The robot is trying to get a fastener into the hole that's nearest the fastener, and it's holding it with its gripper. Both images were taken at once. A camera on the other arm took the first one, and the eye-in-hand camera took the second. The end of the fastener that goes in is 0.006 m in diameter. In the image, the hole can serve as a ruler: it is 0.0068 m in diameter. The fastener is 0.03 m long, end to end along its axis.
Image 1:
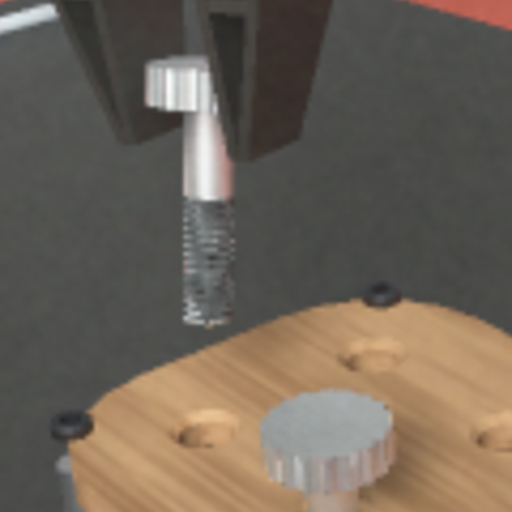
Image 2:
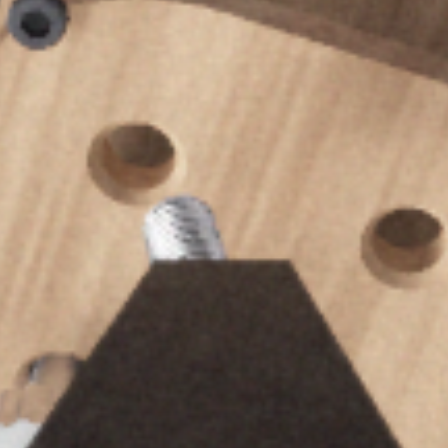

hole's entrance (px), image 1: x=205, y=428
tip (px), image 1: x=208, y=319
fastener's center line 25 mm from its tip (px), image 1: x=208, y=106
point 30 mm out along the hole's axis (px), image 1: x=176, y=198
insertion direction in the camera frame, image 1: [0.07, 0.83, 0.56]
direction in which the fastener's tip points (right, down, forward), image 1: [-0.02, 0.94, 0.34]
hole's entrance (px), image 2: x=137, y=163
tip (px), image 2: x=179, y=225
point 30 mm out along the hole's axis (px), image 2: x=76, y=404
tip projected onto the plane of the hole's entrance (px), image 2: x=195, y=144
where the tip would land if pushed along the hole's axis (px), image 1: x=219, y=405

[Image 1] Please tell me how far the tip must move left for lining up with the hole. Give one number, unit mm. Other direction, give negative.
+2.0

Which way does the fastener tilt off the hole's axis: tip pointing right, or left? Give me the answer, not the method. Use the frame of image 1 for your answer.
left

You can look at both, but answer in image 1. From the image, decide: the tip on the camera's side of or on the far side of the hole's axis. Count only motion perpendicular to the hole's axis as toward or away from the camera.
far side

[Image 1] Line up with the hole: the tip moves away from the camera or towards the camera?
towards

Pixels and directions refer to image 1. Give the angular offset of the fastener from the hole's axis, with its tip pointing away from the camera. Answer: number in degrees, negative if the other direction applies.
-13

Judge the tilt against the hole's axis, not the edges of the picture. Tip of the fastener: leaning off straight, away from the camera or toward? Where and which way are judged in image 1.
Toward

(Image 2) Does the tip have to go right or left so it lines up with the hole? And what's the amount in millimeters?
left, 4.6 mm

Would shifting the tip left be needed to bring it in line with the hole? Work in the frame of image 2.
yes
